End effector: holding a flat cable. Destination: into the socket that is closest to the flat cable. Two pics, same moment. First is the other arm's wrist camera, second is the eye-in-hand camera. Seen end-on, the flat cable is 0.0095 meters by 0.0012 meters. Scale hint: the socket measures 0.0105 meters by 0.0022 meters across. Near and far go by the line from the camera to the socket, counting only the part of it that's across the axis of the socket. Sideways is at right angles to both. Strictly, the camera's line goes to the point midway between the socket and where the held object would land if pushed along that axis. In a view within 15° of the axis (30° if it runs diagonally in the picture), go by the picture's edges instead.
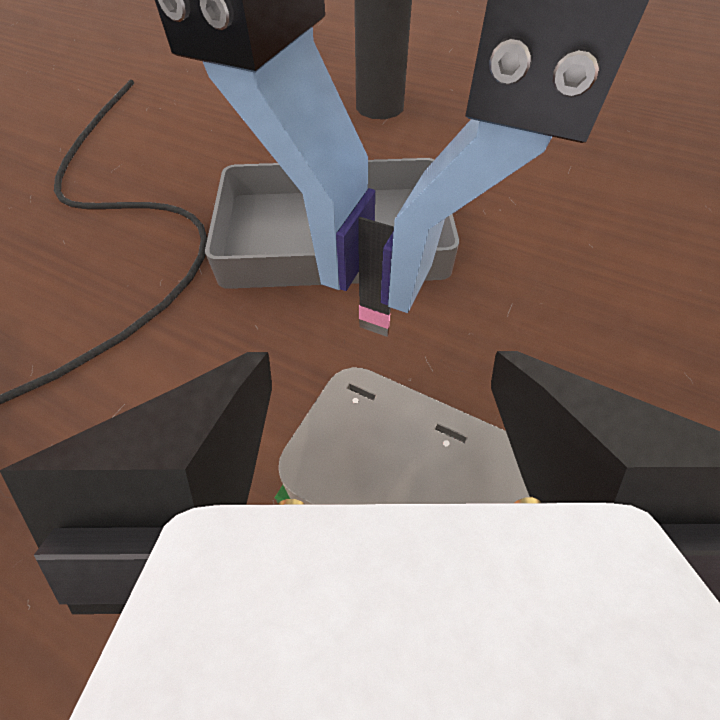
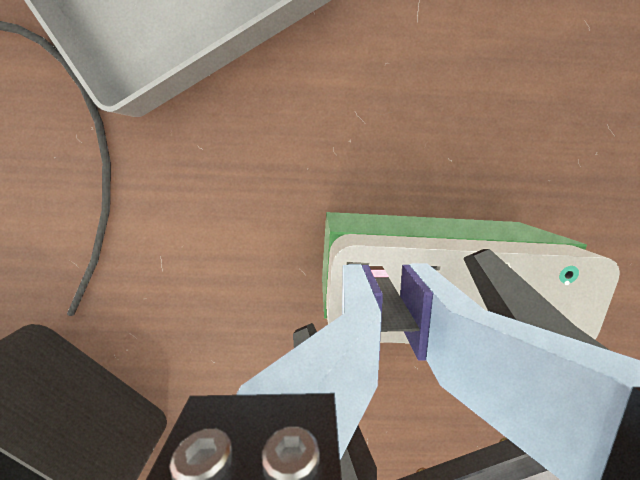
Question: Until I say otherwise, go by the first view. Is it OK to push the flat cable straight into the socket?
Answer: Not yet. Turn the flat cable 4 deg clockwise, as seen from its tail end. Shift the flat cable 3.9 mm left and 7.7 mm to the near side. Then push it straight in.
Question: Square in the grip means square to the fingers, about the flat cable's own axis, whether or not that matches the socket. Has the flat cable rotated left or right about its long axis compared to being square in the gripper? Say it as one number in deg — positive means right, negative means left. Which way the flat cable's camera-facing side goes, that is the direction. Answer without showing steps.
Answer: 0
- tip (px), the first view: (373, 330)
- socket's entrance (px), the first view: (361, 391)
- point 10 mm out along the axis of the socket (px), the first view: (361, 376)
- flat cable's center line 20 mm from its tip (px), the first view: (375, 286)
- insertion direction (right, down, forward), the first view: [0.01, 0.55, 0.83]
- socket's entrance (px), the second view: (358, 264)
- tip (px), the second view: (369, 267)
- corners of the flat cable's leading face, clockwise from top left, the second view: (356, 266), (382, 265), (382, 268), (356, 269)
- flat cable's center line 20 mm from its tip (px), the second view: (381, 291)
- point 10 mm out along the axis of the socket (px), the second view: (361, 273)
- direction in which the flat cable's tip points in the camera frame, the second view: [-0.01, -0.28, 0.96]
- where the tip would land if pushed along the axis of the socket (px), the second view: (359, 247)
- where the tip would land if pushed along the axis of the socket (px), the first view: (372, 373)
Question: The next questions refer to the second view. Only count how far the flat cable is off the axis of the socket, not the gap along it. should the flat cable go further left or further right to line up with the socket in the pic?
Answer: further left
